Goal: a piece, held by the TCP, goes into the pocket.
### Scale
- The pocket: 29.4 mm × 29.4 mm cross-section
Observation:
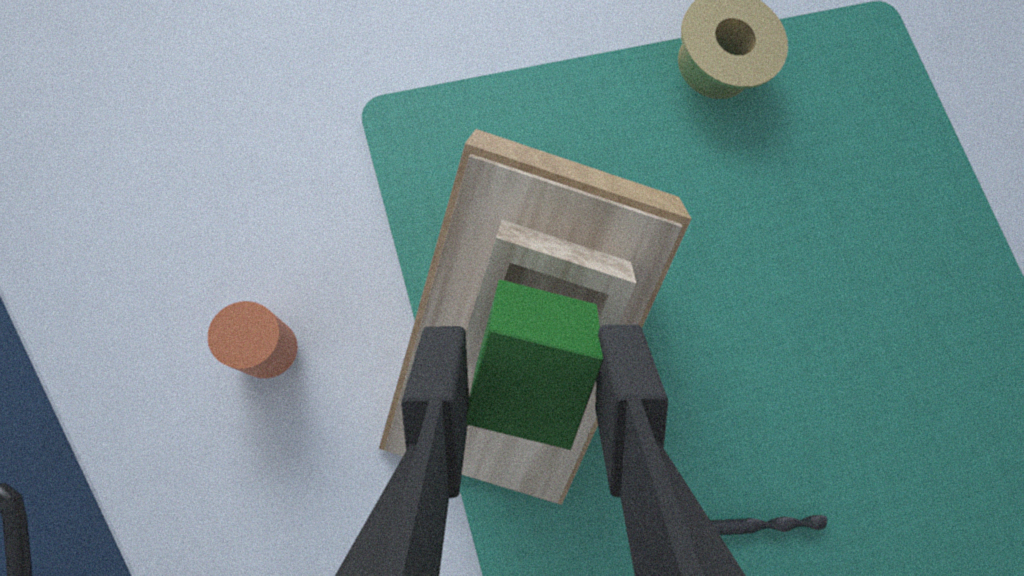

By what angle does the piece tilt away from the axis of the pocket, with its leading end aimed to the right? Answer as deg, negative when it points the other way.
-1
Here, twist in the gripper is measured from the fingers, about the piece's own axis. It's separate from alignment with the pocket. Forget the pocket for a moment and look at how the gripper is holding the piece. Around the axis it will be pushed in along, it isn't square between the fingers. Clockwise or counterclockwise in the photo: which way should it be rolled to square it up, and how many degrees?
counterclockwise, 15 degrees
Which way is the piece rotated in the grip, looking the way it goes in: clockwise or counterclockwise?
clockwise
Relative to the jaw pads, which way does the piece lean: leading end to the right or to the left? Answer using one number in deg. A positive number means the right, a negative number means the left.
3
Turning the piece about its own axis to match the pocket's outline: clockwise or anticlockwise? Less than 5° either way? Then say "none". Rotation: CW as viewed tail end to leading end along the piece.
none
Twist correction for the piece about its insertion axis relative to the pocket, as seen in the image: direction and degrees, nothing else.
clockwise 3°
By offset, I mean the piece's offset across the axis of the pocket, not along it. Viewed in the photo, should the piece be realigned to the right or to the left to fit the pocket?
Right
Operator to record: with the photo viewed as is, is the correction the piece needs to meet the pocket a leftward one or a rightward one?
Rightward
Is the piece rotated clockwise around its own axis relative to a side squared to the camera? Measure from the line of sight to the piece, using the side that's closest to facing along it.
Yes
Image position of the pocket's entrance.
(543, 322)
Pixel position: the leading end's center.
(534, 334)
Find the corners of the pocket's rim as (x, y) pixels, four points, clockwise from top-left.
(509, 262), (609, 294), (573, 378), (480, 349)
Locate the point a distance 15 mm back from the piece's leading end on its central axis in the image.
(533, 361)
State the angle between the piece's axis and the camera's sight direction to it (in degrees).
28
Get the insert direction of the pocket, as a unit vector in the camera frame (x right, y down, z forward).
[0.08, -0.40, 0.92]
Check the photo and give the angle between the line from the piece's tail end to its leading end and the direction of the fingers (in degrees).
3
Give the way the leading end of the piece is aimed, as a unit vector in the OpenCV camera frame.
[0.05, -0.40, 0.92]
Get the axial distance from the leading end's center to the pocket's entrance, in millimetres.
7
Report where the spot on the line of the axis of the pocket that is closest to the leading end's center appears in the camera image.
(542, 334)
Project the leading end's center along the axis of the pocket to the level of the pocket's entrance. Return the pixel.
(536, 322)
